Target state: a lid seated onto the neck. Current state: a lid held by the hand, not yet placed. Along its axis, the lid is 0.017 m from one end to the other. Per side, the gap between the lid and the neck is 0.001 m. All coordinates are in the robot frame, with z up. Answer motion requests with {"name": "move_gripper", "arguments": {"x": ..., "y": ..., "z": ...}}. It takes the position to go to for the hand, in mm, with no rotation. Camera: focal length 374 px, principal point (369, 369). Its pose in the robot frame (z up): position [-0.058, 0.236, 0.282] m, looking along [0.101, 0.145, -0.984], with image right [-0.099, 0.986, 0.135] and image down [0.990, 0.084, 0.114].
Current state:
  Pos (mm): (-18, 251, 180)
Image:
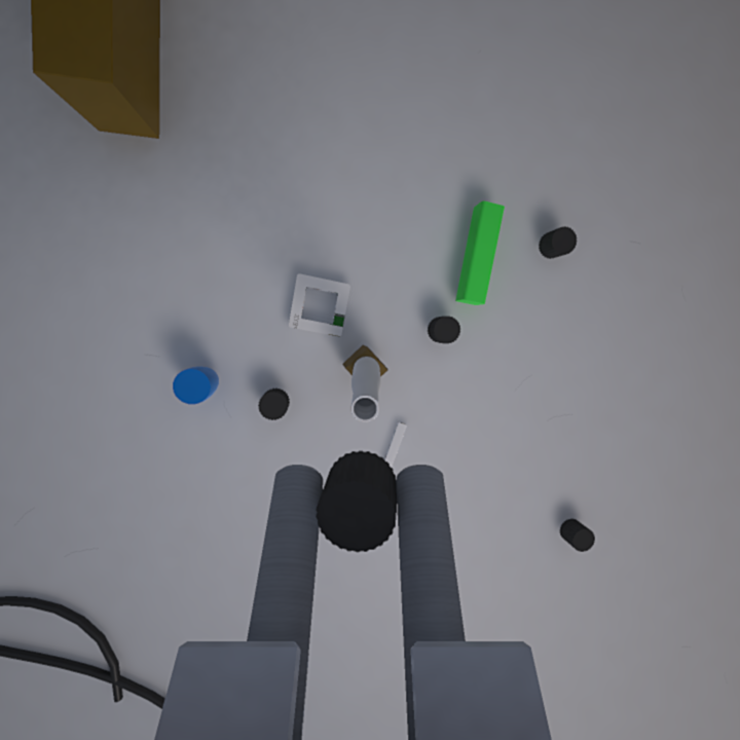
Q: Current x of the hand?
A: -18 mm
